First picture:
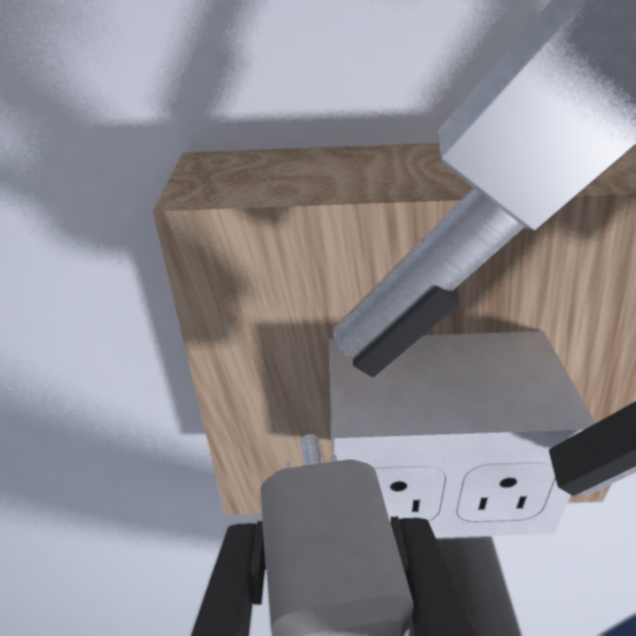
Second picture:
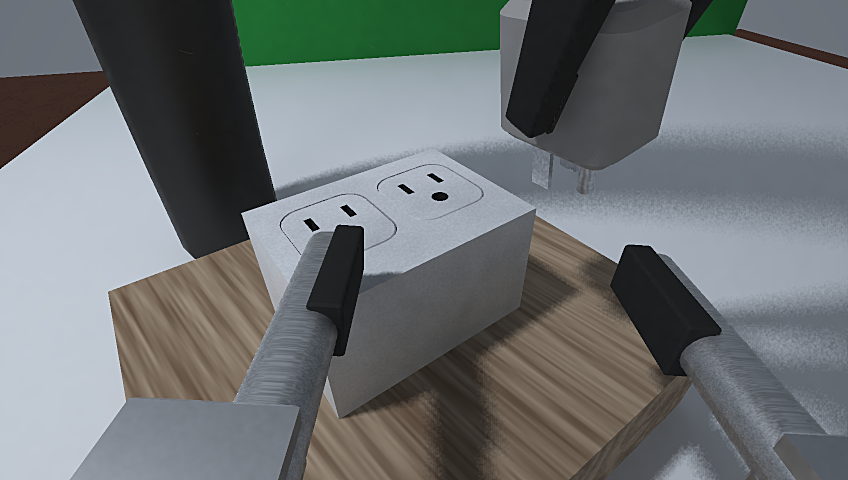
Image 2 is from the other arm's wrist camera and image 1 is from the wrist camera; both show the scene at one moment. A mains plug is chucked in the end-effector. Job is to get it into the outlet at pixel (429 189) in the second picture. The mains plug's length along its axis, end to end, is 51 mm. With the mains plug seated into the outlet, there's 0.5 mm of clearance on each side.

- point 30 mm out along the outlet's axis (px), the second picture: [428, 102]
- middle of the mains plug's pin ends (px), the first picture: [310, 452]
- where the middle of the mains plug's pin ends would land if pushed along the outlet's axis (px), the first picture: [309, 427]
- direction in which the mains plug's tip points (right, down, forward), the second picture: [0.13, 0.74, 0.66]
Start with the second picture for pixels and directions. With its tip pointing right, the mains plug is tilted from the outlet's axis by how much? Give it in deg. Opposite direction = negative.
6
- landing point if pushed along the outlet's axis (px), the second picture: [563, 207]
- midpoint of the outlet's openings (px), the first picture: [397, 497]
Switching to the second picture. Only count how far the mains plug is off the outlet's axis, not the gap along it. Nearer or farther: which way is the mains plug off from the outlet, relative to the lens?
Nearer
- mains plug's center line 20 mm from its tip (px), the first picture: [321, 518]
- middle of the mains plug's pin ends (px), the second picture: [568, 183]
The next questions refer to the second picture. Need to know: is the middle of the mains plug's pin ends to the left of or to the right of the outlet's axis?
right
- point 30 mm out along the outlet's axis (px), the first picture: [412, 590]
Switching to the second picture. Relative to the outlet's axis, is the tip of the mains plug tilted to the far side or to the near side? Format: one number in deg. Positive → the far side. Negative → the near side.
5
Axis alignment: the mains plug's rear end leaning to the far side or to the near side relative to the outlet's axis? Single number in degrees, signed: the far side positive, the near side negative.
-5
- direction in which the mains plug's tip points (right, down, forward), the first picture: [-0.15, -0.61, 0.78]
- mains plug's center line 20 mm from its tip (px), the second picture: [575, 122]
